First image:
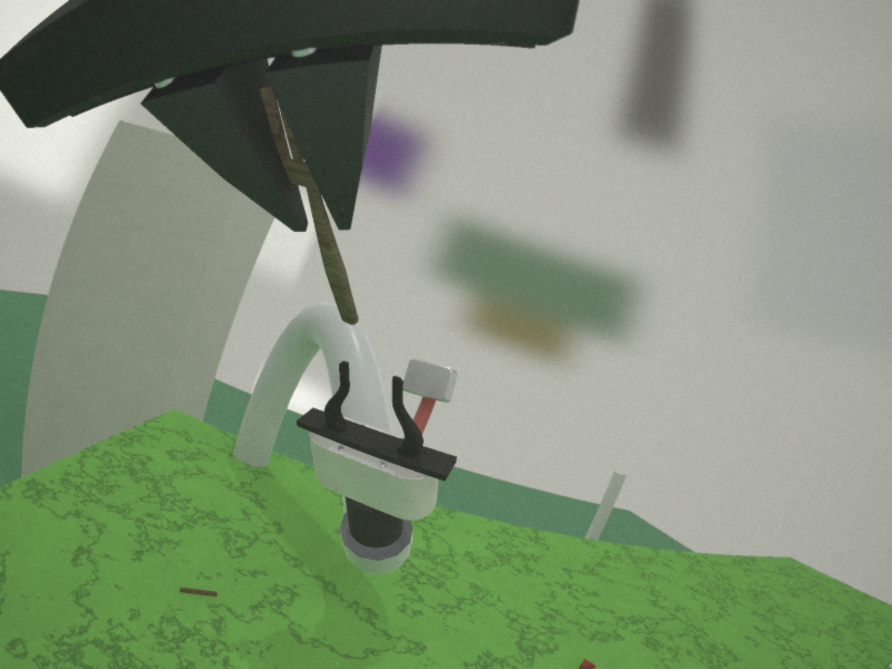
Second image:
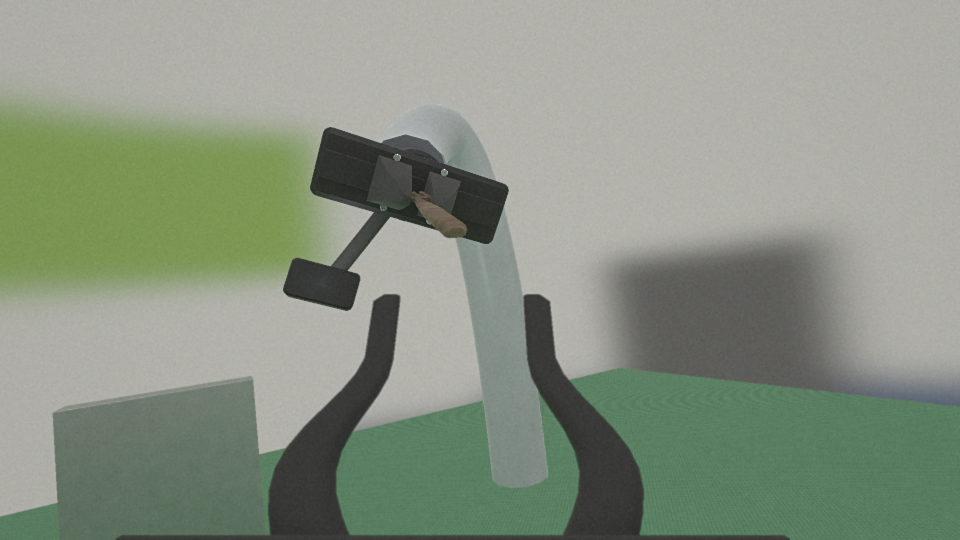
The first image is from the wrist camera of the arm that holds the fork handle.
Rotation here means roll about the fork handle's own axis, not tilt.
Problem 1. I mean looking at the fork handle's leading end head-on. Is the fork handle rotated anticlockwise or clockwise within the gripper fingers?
anticlockwise
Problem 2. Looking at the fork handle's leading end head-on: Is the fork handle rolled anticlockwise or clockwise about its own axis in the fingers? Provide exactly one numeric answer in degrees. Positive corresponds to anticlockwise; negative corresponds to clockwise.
19
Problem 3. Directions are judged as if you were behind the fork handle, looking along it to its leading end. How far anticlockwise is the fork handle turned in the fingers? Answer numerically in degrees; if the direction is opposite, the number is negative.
-19
